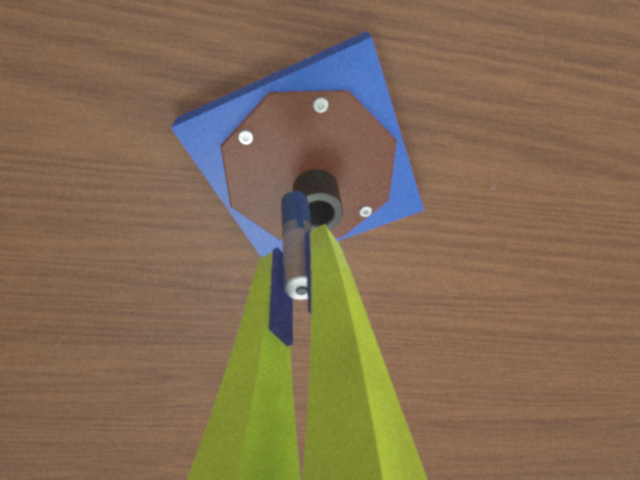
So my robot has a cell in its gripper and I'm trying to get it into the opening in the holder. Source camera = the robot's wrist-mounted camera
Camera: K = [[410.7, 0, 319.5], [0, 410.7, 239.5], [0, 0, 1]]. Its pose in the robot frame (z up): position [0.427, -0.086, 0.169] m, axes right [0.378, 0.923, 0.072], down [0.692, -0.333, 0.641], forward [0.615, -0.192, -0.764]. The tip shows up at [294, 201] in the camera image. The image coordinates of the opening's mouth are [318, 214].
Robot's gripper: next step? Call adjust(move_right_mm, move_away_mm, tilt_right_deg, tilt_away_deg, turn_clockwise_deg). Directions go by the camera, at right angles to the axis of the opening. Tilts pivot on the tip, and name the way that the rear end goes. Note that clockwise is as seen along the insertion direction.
adjust(9.0, 13.1, -1, -2, 0)
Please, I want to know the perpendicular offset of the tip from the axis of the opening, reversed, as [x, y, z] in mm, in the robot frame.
[15.3, 4.1, 0.0]
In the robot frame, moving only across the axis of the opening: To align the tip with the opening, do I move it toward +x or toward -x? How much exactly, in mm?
+x, 15.3 mm
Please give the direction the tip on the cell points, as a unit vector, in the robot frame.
[-0.05, 0.00, -1.00]
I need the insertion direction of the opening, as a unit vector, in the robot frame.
[0.00, 0.00, -1.00]
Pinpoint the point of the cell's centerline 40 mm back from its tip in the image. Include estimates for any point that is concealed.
[300, 279]
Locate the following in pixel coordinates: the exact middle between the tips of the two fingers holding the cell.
[298, 248]
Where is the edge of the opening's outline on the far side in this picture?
[319, 226]
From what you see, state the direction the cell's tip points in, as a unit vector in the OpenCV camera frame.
[-0.09, -0.67, 0.74]
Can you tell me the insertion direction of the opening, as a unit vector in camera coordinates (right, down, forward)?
[-0.07, -0.64, 0.76]
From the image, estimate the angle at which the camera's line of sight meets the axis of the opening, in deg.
36.6°
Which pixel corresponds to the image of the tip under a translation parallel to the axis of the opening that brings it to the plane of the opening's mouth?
[294, 189]
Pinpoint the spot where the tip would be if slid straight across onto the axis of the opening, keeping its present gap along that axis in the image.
[319, 226]
